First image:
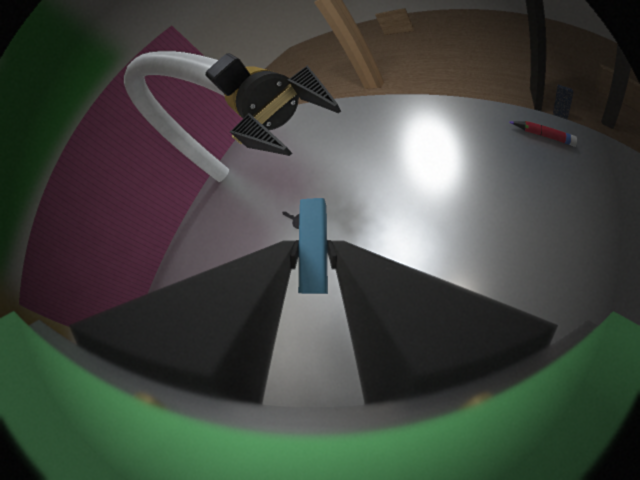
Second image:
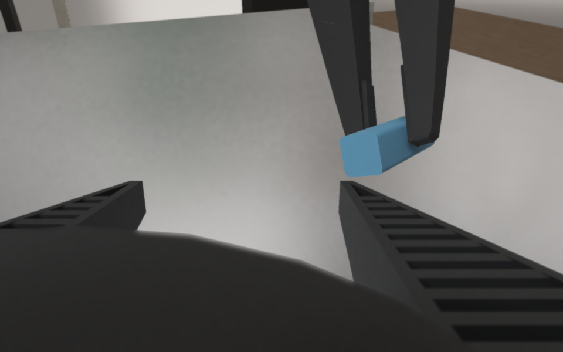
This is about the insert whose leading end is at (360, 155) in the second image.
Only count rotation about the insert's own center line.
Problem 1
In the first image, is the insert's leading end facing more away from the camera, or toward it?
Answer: Away

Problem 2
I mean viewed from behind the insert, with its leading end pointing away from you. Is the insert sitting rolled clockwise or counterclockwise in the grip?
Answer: Counterclockwise

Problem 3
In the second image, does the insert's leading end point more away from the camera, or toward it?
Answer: Toward

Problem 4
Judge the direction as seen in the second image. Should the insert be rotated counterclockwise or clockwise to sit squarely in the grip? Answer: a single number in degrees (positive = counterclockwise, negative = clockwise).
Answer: 9.1

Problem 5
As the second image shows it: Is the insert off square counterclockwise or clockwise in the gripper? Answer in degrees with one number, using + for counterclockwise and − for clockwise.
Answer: -9.1

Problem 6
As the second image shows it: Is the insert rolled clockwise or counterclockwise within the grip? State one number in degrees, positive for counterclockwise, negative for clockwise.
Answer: -9.1
